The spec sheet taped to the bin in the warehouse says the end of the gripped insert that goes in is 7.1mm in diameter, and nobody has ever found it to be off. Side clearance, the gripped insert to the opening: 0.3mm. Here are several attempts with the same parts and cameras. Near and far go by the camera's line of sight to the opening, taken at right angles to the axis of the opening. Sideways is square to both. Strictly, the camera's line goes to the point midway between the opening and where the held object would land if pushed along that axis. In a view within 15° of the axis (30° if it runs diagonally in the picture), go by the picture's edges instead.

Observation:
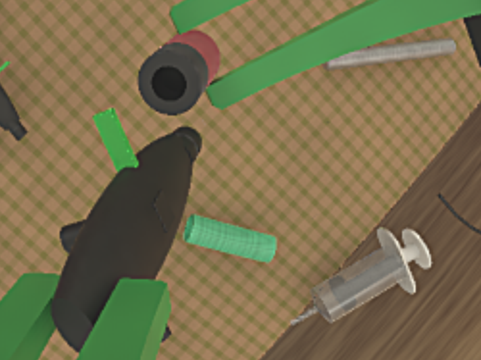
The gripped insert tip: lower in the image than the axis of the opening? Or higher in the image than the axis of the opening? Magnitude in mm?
Lower, 12.3 mm
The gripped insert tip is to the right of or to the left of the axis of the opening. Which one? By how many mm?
Right, 3.1 mm
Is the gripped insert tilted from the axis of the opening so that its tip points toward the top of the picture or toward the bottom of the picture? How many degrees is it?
0°
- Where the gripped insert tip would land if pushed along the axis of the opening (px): [187, 139]
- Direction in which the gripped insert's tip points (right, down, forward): [-0.06, -0.27, 0.96]

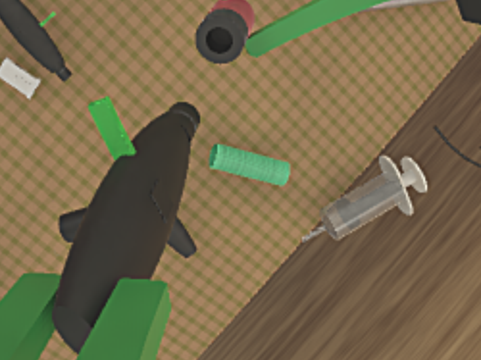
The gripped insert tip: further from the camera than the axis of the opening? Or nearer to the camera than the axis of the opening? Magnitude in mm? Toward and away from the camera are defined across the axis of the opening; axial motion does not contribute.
Further, 0.8 mm
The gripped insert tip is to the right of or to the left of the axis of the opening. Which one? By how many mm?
Right, 1.6 mm
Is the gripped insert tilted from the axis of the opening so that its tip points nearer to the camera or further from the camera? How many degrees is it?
0°
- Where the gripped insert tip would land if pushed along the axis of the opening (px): [222, 45]
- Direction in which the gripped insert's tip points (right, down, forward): [-0.06, -0.36, 0.93]

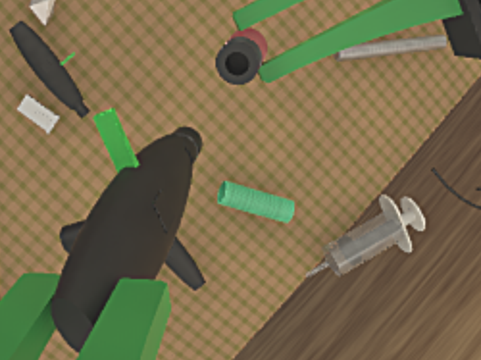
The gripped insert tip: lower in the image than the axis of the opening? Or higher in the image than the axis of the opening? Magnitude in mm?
Higher, 0.1 mm
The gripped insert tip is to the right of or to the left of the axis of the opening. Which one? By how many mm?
Left, 0.1 mm
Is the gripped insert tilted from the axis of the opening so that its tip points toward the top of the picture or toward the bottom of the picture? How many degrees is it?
0°
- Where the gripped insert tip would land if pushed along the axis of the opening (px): [236, 63]
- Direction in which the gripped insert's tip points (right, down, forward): [-0.06, -0.27, 0.96]

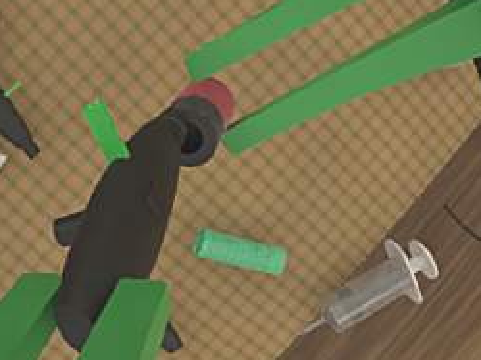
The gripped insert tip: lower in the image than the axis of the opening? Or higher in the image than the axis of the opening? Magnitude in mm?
Higher, 4.3 mm
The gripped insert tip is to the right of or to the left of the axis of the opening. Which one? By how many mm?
Left, 1.9 mm
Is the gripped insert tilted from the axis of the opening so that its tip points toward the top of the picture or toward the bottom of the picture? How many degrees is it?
Up, 4°
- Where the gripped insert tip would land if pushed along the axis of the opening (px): [175, 119]
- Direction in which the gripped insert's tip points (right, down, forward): [-0.10, -0.34, 0.94]

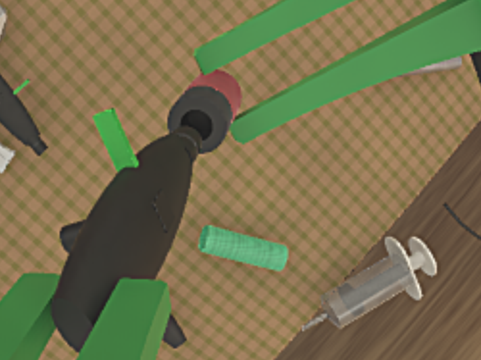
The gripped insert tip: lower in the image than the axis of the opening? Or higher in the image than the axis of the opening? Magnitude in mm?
0.0 mm
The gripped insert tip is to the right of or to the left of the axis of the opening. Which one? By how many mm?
0.0 mm
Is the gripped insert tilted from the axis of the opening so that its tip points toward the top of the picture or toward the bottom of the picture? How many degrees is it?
0°
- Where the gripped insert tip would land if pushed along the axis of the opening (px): [196, 125]
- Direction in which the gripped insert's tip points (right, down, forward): [-0.06, -0.27, 0.96]

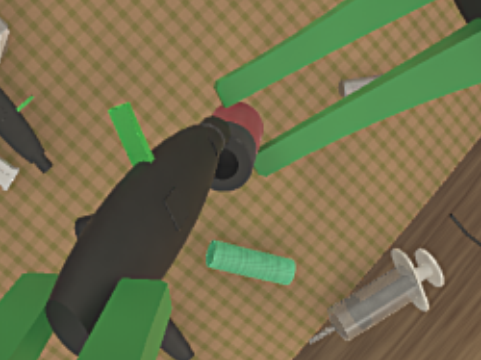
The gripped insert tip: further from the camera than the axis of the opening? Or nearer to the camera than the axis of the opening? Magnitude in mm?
Nearer, 8.4 mm
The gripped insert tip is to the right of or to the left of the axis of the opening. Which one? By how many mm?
Left, 4.1 mm
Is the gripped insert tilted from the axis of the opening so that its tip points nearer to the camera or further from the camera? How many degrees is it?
Nearer, 5°
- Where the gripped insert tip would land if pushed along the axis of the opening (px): [218, 123]
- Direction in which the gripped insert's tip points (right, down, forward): [0.05, -0.31, 0.95]

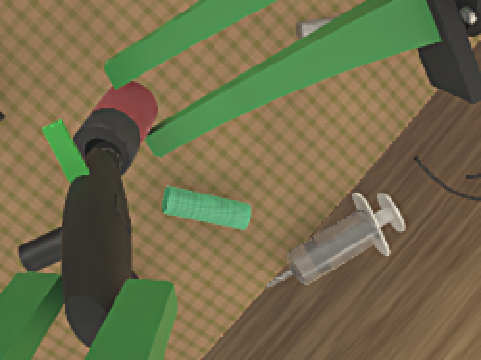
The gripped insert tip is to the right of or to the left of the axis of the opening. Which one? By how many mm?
Right, 1.4 mm
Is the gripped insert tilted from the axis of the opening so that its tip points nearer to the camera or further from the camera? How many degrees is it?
Further, 19°
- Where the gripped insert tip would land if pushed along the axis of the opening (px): [107, 154]
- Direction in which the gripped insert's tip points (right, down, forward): [-0.36, -0.21, 0.91]
